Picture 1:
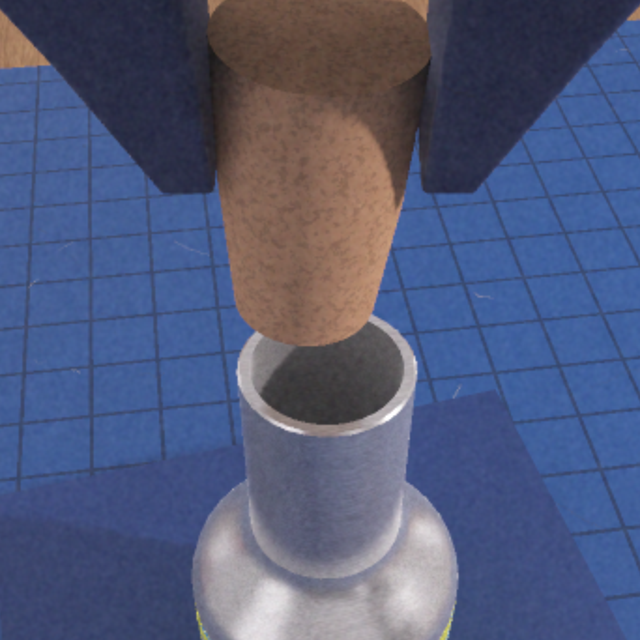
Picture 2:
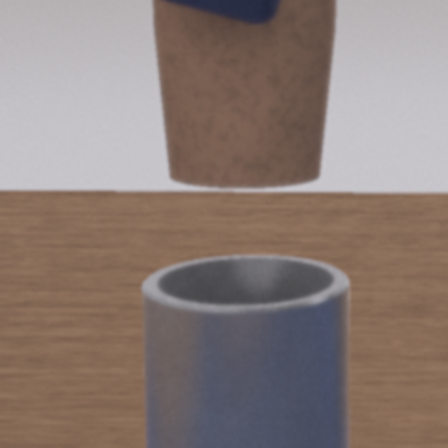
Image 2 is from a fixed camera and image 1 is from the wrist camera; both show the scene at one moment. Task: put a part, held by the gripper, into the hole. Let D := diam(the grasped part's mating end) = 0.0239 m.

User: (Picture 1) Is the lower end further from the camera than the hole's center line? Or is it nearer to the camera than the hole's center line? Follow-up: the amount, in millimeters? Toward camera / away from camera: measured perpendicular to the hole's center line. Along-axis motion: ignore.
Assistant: 1.0 mm nearer
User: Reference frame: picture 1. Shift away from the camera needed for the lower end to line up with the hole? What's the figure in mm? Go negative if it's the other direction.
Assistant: +1.0
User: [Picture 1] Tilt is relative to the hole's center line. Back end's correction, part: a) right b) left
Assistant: b
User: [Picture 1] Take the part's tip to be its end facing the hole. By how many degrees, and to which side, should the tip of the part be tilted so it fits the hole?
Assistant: 3° to the right
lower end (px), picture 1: (304, 296)
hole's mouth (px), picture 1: (326, 365)
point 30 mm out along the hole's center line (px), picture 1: (328, 208)
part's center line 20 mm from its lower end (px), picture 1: (311, 178)
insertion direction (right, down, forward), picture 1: [0.00, 0.61, 0.79]
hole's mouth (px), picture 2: (246, 280)
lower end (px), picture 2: (245, 176)
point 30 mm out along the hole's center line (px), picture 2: (242, 64)
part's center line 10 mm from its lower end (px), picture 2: (245, 101)
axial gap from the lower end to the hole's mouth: 15.4 mm
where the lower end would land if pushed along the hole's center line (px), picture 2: (246, 287)
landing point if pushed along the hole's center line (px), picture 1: (305, 370)
